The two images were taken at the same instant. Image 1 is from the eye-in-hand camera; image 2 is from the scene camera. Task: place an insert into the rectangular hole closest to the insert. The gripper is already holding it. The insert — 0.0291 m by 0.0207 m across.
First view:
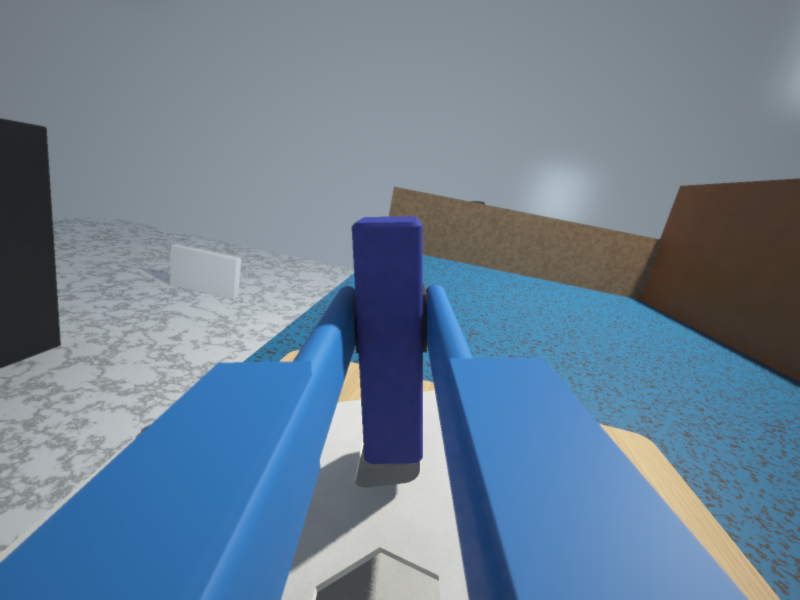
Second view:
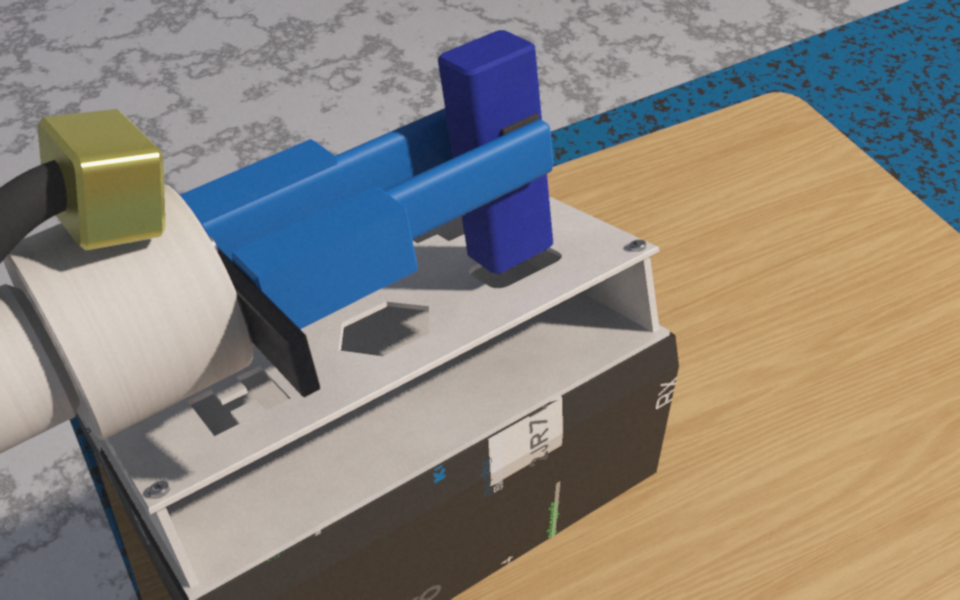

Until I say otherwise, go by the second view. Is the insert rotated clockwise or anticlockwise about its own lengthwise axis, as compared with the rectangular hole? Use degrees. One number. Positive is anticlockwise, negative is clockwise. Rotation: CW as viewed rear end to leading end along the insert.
1.8
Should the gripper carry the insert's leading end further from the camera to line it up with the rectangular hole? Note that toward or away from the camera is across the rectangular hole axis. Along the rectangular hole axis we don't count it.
Yes
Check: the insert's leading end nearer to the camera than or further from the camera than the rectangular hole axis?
Nearer
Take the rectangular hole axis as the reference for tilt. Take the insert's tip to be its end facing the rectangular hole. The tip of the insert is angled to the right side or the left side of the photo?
It is angled to the left side.
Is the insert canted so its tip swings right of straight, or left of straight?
Left
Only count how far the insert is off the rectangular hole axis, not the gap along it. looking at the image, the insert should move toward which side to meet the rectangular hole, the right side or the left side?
the right side
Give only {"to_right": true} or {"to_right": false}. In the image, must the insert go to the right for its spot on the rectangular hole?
{"to_right": true}
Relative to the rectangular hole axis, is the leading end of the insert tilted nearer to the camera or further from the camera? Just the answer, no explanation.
Further
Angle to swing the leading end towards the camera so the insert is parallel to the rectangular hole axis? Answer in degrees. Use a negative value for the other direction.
7.2
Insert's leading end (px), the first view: [394, 438]
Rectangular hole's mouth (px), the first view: [389, 453]
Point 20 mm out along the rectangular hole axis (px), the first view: [380, 409]
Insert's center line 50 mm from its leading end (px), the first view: [390, 313]
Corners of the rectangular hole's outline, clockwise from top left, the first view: [364, 430], [419, 424], [420, 481], [352, 489]
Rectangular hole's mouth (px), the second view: [515, 263]
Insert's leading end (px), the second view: [510, 250]
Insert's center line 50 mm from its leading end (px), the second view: [496, 134]
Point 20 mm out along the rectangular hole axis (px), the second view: [506, 217]
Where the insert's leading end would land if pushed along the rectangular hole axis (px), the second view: [514, 269]
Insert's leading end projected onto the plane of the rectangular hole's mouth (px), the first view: [397, 457]
